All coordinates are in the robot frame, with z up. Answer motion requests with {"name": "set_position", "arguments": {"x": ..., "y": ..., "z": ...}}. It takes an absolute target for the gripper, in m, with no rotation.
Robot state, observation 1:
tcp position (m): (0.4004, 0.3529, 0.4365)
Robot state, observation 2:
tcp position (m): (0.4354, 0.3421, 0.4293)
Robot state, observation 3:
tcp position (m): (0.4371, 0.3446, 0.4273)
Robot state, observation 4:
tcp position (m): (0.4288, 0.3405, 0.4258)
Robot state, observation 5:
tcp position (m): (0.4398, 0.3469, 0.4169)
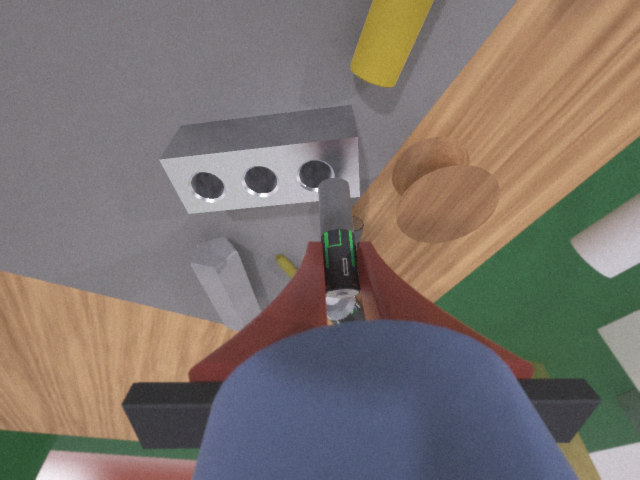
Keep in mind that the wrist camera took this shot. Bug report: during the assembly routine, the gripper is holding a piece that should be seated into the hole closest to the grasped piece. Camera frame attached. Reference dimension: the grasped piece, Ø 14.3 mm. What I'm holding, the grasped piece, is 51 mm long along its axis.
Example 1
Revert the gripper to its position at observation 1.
{"name": "set_position", "arguments": {"x": 0.4004, "y": 0.3529, "z": 0.4365}}
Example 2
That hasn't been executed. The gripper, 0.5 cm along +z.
{"name": "set_position", "arguments": {"x": 0.4398, "y": 0.3469, "z": 0.4219}}
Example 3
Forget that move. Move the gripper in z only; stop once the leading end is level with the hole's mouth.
{"name": "set_position", "arguments": {"x": 0.4398, "y": 0.3469, "z": 0.4086}}
